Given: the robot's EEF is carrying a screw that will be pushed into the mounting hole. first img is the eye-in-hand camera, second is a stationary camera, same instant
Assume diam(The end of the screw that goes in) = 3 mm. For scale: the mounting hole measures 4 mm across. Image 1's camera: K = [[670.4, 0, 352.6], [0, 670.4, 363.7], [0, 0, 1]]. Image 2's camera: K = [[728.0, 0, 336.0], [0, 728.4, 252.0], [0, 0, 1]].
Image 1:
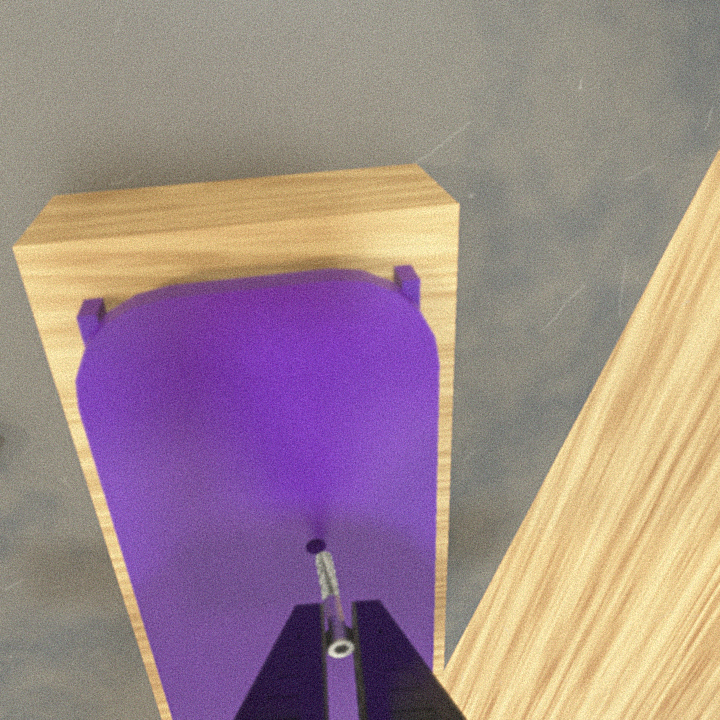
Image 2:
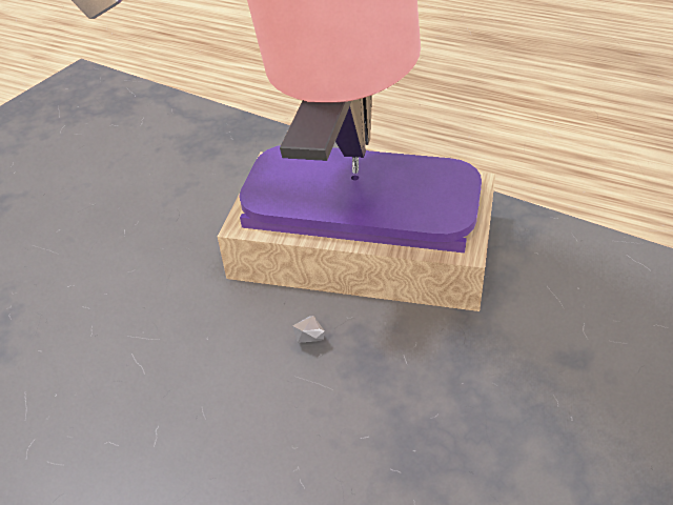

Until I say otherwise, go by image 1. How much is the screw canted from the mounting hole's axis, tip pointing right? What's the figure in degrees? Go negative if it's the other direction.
-1
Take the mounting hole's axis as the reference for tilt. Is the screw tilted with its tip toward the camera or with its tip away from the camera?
It's tilted 2° with its tip toward the camera.
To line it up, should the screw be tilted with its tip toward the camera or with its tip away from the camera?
Tilt it 2° with its tip away from the camera.
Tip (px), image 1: (323, 557)
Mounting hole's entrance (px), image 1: (315, 546)
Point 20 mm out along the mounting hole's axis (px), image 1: (330, 635)
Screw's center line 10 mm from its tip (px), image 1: (331, 601)
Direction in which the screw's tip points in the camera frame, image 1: [-0.18, -0.52, 0.84]
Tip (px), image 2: (355, 171)
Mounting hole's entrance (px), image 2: (355, 177)
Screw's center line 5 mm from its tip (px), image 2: (355, 163)
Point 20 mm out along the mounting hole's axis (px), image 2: (353, 143)
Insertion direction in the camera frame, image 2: [0.05, 0.73, 0.68]
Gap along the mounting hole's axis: 2.9 mm
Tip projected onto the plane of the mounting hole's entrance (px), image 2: (355, 176)
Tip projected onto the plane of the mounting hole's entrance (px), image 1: (321, 545)
